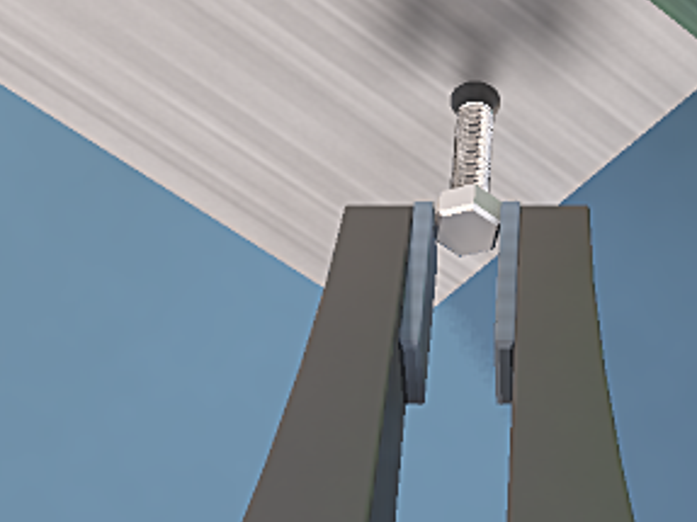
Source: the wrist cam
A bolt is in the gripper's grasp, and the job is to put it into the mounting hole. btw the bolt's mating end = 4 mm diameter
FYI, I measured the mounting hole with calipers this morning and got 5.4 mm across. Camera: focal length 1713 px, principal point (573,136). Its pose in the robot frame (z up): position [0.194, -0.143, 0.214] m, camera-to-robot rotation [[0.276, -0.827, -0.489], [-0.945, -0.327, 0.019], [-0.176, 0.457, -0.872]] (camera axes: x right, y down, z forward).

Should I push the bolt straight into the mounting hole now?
No. Move the bolt 0.7 mm toward the viewer. Then guide it straight in.
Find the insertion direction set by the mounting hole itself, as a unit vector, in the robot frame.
[0.12, 0.22, -0.97]
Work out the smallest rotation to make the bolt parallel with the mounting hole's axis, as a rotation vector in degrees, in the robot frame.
[0, 0, 0]
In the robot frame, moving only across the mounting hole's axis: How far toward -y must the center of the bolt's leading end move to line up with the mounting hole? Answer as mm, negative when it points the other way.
-0.2
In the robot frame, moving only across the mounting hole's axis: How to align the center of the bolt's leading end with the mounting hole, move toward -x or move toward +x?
+x
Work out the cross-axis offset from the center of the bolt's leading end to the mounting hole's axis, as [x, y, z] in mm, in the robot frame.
[0.7, 0.2, 0.1]
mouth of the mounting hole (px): (475,101)
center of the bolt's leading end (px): (475,115)
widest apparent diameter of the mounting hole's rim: 51 px
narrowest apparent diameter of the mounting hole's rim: 41 px
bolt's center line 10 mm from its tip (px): (470,174)
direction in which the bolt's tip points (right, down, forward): [0.00, -0.62, 0.79]
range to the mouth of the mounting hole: 18.3 cm
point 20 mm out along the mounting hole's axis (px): (467,223)
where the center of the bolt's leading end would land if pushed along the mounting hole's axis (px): (475,106)
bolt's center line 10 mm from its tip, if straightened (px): (471,174)
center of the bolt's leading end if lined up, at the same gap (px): (474,110)
